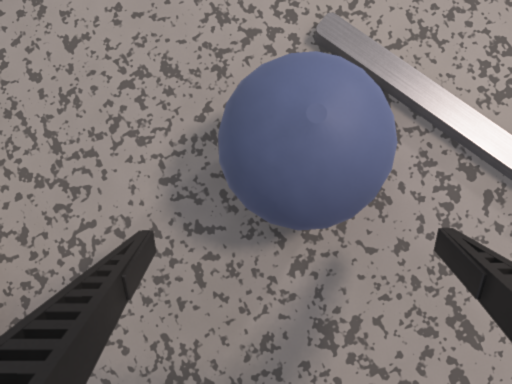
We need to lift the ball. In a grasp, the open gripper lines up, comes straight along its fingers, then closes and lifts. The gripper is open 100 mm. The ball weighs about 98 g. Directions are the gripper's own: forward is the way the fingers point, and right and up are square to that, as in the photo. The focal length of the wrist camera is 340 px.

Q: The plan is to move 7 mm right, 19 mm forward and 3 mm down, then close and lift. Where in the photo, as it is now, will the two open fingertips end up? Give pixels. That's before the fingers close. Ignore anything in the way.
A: (185, 222) and (428, 220)

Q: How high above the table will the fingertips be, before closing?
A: 24 mm

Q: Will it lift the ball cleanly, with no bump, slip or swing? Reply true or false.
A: false

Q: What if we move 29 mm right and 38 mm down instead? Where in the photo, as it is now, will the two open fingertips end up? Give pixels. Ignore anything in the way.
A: (238, 323) and (491, 322)
